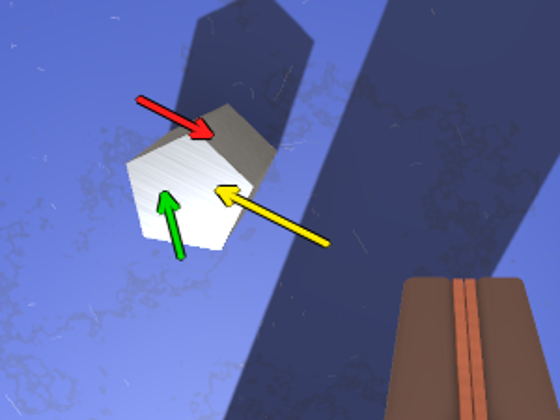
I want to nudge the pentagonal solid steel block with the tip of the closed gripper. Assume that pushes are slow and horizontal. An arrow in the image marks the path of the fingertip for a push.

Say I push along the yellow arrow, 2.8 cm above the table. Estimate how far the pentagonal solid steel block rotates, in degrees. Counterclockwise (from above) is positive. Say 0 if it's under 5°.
0
